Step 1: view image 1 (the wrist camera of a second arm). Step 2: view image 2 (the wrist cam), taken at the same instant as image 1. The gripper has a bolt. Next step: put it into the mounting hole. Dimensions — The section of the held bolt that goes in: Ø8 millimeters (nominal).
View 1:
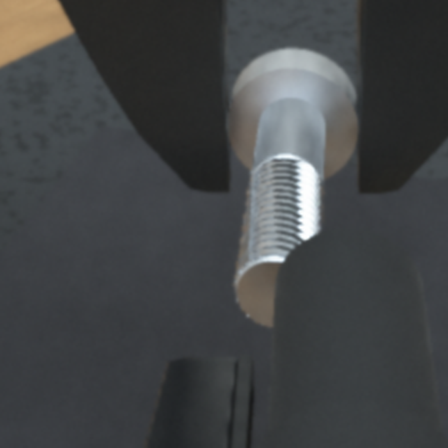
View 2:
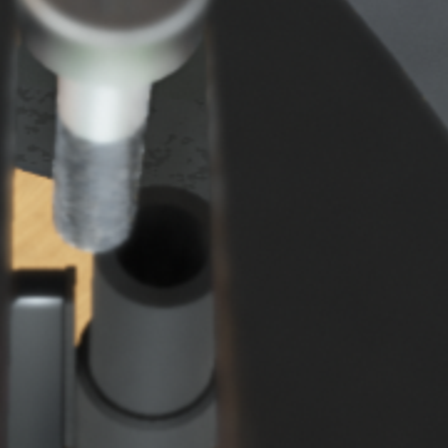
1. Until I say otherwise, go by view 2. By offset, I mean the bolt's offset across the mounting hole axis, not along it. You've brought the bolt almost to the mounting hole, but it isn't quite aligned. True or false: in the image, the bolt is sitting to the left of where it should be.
True

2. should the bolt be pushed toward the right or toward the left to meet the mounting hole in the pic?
toward the right

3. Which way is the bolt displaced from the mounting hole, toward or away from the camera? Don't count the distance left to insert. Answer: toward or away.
away

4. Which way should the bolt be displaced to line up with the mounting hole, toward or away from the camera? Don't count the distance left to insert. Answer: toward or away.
toward

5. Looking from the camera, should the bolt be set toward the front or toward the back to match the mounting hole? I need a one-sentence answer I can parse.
It should be set toward the front.

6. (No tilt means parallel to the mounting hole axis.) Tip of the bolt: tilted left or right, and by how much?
Left by 2°
